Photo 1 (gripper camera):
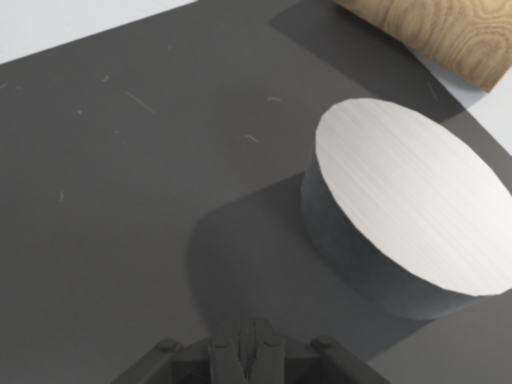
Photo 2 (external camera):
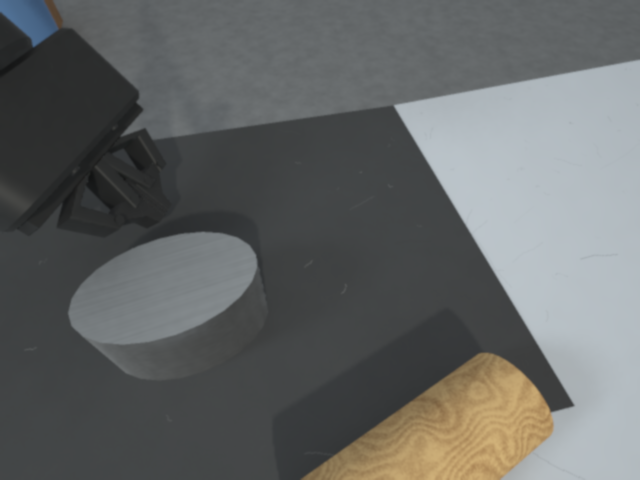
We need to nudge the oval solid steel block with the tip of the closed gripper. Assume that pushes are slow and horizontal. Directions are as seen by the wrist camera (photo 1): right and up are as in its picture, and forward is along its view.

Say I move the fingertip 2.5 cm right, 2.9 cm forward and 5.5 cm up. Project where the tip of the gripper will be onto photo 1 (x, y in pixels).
[310, 176]

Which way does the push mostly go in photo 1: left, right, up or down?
up

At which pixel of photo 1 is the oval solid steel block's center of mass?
[393, 211]

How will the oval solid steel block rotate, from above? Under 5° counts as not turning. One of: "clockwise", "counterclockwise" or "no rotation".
clockwise
